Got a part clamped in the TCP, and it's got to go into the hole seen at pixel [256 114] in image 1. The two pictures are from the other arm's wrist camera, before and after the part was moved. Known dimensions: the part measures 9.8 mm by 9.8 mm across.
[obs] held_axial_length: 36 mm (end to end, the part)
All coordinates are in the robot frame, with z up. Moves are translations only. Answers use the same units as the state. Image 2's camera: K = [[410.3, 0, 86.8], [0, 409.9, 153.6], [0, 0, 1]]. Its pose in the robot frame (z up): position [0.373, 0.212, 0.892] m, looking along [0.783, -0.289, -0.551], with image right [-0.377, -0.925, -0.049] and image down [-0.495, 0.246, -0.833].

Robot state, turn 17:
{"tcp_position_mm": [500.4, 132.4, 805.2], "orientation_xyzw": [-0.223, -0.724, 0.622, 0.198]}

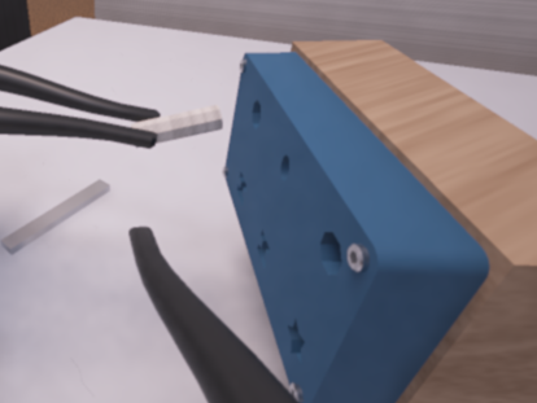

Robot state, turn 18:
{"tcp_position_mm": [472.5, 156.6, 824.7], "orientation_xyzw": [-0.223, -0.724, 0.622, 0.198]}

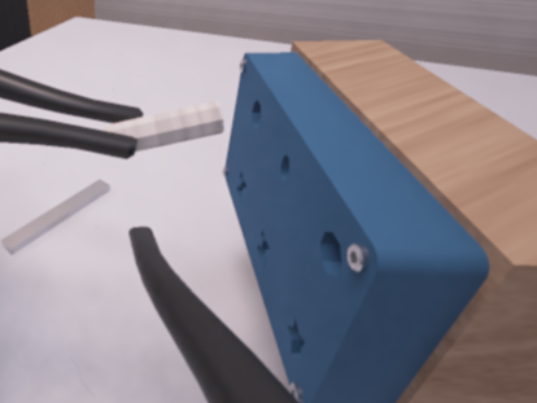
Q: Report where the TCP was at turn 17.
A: [500.4, 132.4, 805.2]
